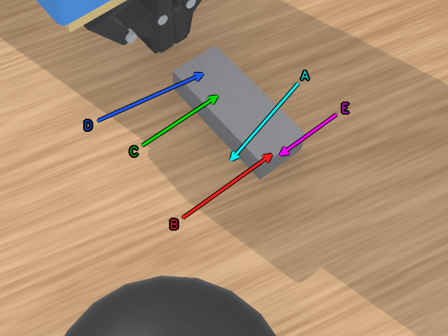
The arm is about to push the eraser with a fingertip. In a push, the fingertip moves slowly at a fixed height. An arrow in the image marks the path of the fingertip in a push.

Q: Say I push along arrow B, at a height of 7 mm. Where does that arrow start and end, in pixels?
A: From (183, 217) to (270, 155)

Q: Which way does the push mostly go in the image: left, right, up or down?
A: right

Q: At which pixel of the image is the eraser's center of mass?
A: (236, 110)

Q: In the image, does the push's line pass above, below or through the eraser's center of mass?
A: Below it

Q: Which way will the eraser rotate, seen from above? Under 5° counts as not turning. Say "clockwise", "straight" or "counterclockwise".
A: counterclockwise
